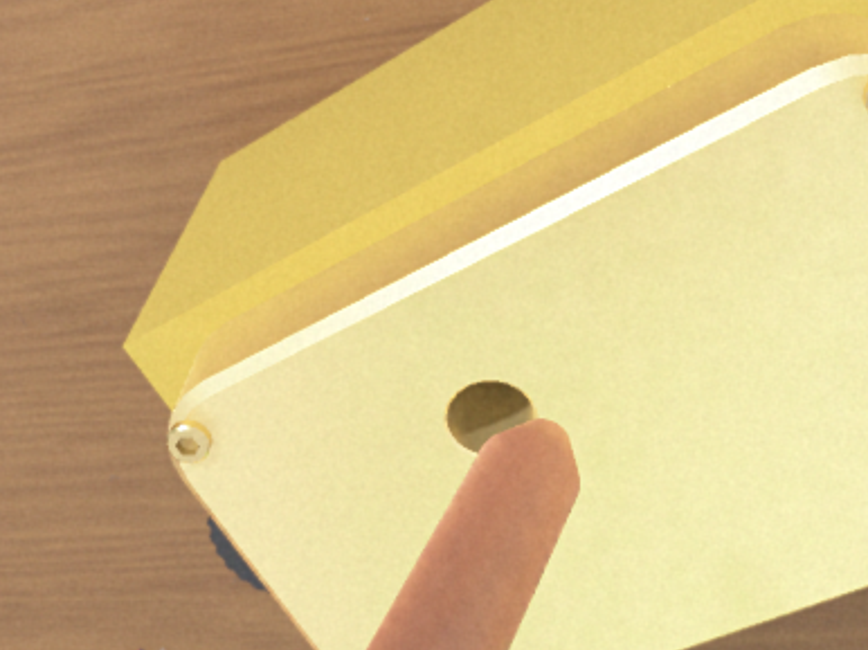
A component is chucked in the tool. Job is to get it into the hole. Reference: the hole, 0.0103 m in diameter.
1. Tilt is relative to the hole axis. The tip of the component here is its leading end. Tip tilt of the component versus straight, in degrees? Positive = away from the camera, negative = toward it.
-2°
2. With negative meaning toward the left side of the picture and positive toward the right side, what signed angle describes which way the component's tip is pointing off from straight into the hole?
+18°
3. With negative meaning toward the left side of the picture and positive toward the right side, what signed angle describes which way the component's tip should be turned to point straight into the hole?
-18°
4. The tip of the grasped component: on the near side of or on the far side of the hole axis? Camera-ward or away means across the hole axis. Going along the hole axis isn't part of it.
Near side
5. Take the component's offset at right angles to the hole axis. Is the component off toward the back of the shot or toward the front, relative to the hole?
Toward the front
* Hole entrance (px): (490, 420)
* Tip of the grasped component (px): (545, 439)
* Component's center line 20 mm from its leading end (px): (470, 587)
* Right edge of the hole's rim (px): (535, 419)
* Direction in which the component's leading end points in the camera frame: [0.45, -0.49, 0.74]
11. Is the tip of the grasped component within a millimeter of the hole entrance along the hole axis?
No
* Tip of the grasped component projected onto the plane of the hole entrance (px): (533, 267)
